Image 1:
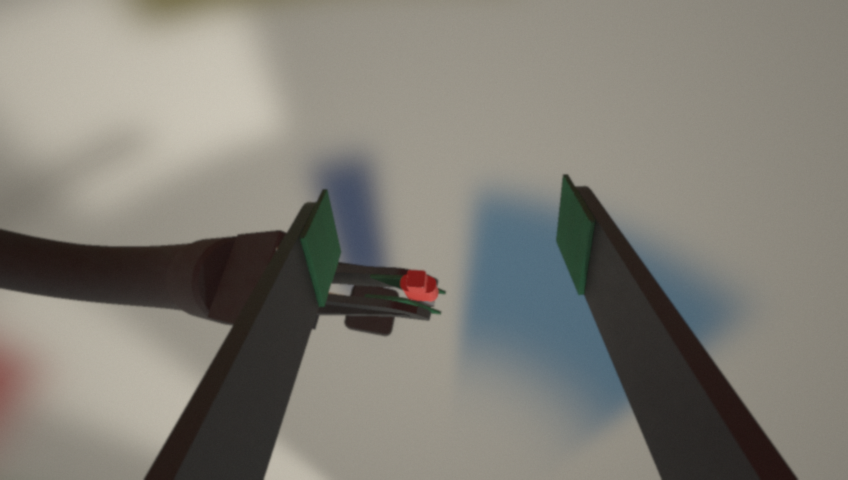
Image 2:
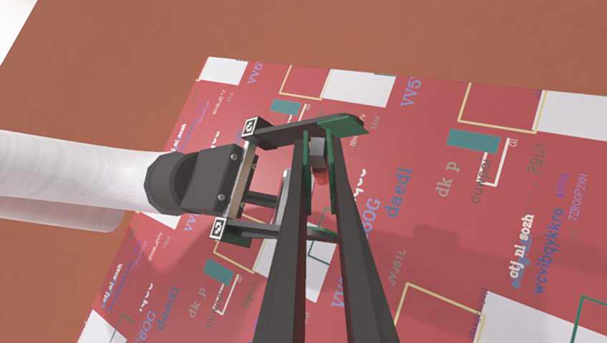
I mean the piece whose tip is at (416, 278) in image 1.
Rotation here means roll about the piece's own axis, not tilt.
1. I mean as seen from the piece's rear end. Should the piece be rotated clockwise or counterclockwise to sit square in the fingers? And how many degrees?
8° counterclockwise

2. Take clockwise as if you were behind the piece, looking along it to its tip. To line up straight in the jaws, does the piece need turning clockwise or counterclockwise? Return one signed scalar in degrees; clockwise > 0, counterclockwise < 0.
-8
